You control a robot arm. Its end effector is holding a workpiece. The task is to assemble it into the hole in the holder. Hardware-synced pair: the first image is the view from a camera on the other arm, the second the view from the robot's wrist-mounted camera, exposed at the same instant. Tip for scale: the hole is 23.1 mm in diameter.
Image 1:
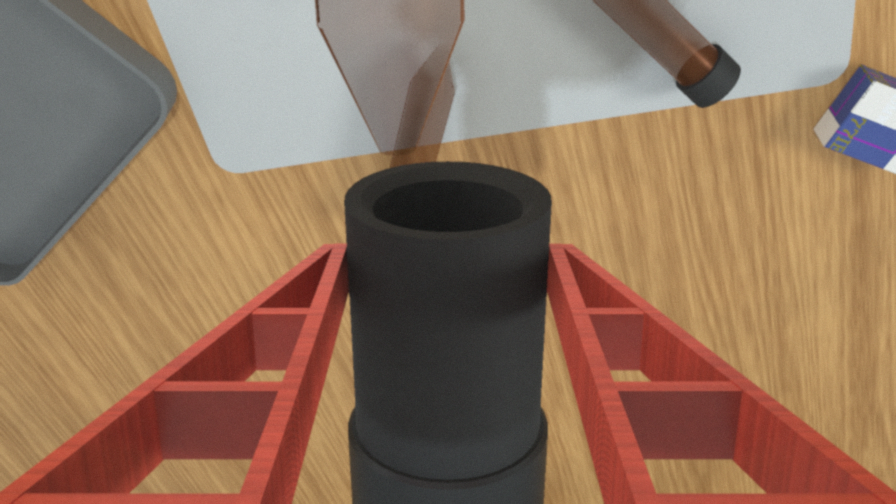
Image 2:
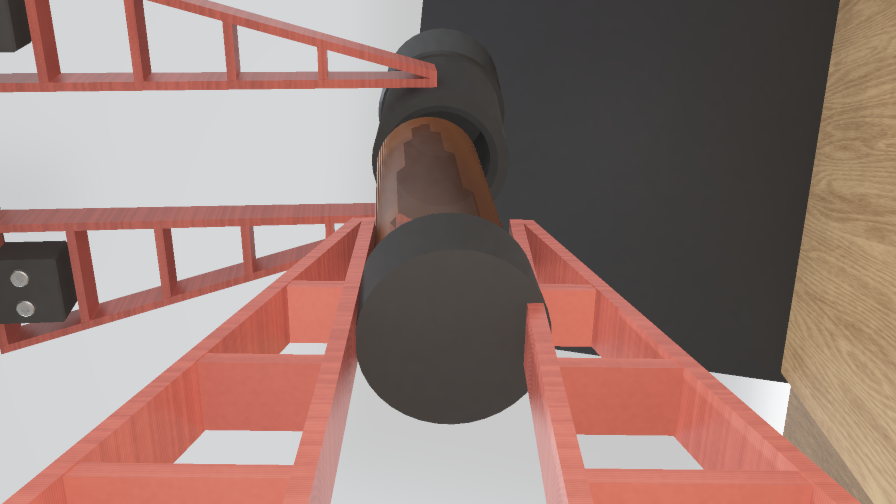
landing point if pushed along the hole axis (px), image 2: [425, 131]
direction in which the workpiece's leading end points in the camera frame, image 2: [-0.07, -0.38, 0.92]
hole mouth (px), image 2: [440, 162]
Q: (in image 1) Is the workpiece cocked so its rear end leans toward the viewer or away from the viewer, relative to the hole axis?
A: away
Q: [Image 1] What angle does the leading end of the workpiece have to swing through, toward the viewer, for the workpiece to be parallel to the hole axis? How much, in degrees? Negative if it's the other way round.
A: -4
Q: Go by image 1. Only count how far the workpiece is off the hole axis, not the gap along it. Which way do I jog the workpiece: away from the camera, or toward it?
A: away
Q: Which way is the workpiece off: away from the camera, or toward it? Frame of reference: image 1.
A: toward
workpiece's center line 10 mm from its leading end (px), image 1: [394, 81]
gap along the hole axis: 8.5 mm
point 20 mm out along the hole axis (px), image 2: [439, 192]
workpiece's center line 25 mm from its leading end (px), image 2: [429, 177]
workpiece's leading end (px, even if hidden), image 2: [424, 142]
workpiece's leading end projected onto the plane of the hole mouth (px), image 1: [398, 205]
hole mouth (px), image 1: [448, 196]
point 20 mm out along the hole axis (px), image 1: [448, 66]
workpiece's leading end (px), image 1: [397, 150]
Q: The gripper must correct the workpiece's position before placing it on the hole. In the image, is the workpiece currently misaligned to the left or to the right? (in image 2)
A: To the left
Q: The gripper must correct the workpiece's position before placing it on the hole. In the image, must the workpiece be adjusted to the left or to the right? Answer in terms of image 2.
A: To the right
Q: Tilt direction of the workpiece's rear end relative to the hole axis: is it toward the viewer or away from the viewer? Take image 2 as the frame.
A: toward
